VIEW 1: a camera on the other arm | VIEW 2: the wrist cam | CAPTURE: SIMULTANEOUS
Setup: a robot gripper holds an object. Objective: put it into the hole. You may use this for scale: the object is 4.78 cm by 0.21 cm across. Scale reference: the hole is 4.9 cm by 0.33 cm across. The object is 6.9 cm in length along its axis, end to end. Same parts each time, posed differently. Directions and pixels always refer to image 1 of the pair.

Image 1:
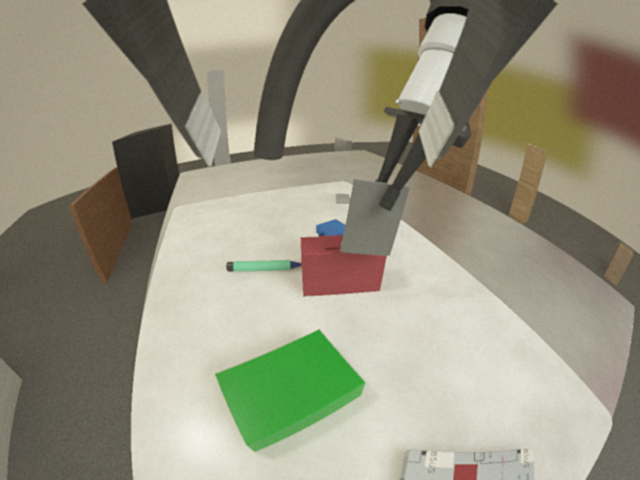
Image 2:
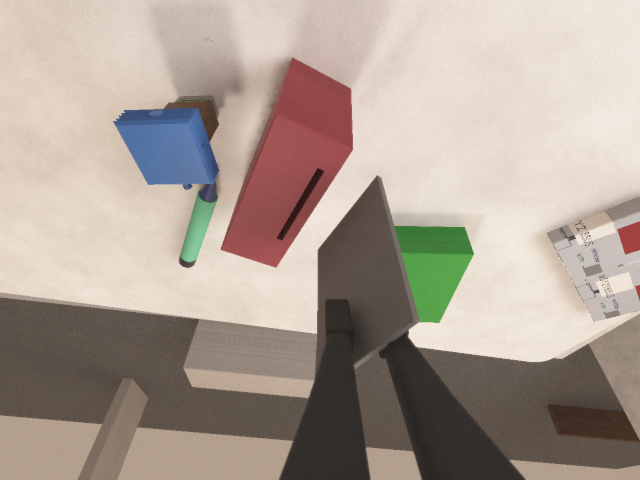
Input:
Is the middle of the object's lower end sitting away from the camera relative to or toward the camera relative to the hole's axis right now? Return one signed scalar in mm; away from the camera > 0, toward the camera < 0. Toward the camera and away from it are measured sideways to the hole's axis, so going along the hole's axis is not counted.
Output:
-15.9
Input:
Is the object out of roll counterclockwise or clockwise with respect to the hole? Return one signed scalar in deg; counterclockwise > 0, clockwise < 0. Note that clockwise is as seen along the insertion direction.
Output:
-4
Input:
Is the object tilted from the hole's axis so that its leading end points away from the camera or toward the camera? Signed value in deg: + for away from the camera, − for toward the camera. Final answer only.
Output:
-2
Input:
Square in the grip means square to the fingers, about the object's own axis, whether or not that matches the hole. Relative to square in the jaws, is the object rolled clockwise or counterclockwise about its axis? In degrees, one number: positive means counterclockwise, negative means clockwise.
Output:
-30
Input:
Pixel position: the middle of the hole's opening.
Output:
(349, 247)
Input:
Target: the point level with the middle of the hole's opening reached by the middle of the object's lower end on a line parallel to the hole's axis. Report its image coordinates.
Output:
(364, 258)
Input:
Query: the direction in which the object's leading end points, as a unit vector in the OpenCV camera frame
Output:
[-0.12, 0.85, 0.51]
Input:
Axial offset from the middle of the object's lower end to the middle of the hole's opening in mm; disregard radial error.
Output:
5.6 mm

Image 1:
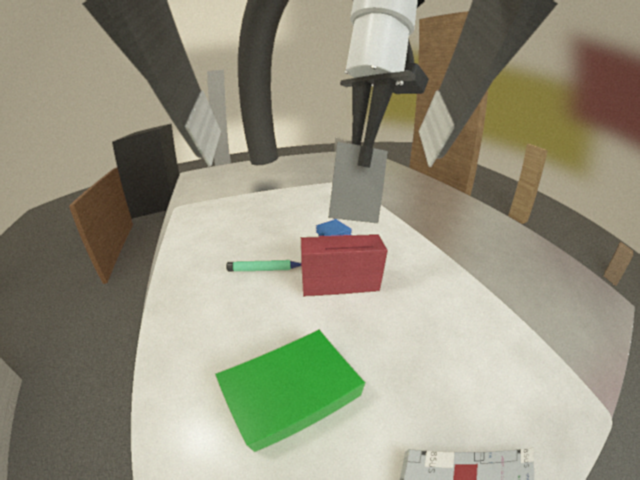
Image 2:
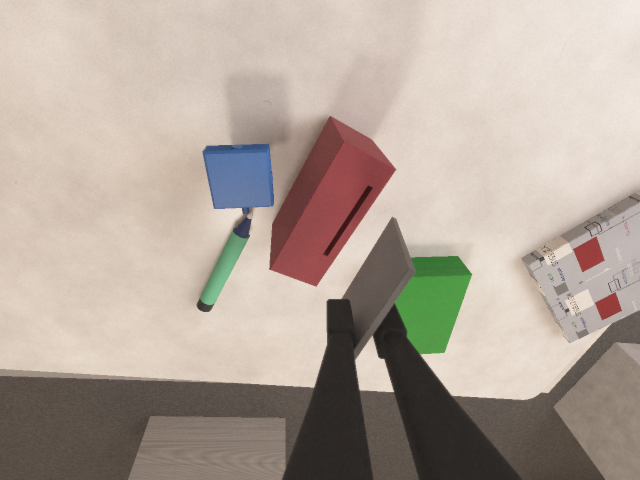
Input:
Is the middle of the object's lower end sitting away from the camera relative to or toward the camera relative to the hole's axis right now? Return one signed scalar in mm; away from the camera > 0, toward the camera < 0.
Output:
-5.3
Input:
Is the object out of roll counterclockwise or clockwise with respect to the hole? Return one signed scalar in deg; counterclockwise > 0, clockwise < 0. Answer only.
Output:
2
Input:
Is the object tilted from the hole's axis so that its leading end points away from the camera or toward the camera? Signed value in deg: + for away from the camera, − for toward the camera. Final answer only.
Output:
-22
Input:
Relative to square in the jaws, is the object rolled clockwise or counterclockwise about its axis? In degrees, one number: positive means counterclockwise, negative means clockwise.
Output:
-28
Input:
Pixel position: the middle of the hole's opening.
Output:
(349, 247)
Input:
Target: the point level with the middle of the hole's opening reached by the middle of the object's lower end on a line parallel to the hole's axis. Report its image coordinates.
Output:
(351, 250)
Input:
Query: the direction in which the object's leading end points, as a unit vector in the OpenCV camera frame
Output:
[-0.12, 0.98, 0.18]
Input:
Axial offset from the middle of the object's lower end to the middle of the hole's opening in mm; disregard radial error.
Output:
32.8 mm

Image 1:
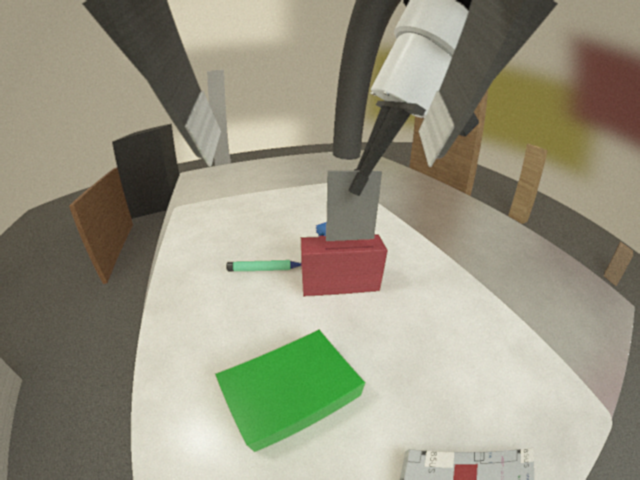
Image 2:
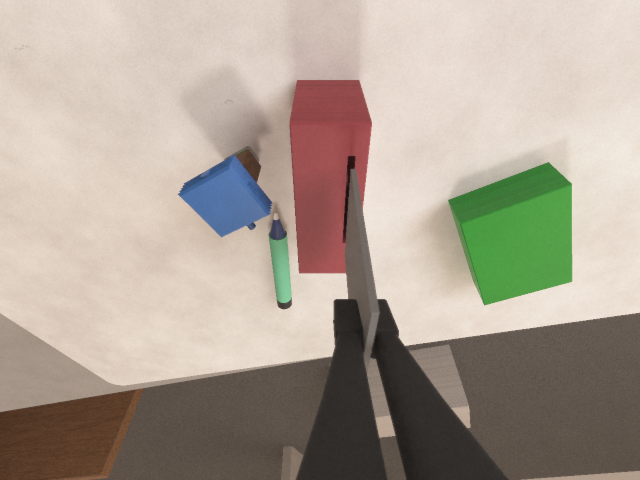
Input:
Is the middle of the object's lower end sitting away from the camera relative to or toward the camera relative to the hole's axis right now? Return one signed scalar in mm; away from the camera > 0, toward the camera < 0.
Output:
0.0
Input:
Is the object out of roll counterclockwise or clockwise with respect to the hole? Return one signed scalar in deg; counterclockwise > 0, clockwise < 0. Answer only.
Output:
0
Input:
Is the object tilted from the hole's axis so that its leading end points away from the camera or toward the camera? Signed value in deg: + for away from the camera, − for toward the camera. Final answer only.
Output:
0
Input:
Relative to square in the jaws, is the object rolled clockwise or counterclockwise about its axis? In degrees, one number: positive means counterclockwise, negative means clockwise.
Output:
0
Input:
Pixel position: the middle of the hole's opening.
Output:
(349, 247)
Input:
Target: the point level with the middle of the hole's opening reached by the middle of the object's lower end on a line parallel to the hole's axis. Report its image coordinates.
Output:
(349, 247)
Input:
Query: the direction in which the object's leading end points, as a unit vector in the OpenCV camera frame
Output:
[-0.01, 0.85, 0.52]
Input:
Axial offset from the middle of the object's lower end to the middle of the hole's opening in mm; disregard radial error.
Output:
9.5 mm

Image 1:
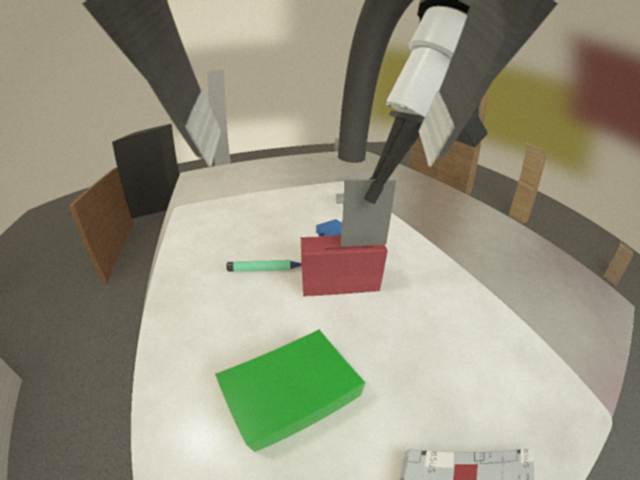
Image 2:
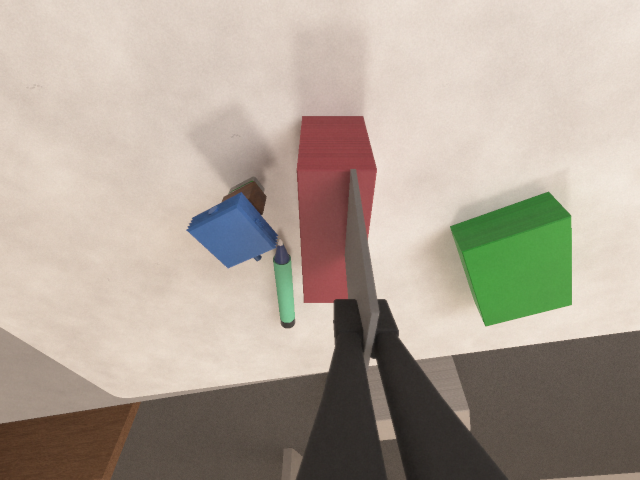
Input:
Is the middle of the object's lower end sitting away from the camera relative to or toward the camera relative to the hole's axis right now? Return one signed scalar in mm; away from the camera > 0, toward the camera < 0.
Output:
6.6
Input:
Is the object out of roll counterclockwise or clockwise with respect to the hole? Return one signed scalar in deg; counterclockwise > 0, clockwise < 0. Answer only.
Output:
0
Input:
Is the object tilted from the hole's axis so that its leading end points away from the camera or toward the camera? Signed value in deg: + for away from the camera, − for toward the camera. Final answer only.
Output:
0
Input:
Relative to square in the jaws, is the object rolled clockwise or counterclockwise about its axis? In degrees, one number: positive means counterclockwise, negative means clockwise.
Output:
0
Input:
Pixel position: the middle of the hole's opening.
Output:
(349, 247)
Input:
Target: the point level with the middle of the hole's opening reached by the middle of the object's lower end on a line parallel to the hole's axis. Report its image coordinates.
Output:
(364, 245)
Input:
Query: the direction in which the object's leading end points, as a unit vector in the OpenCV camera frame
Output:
[-0.01, 0.85, 0.52]
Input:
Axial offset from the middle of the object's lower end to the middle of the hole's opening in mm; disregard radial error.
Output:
0.5 mm
